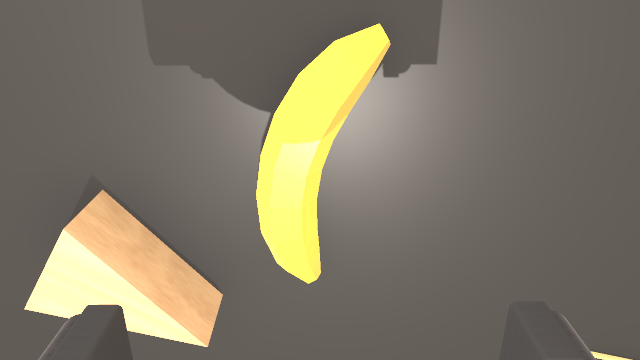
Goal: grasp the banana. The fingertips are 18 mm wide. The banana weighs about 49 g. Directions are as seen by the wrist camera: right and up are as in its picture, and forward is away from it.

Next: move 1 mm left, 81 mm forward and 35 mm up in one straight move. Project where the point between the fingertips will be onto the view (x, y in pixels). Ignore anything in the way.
(315, 169)

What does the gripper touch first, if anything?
Nothing

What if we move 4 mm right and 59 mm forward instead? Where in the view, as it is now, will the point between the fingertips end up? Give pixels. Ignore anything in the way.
(331, 280)

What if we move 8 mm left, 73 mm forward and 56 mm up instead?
(295, 105)
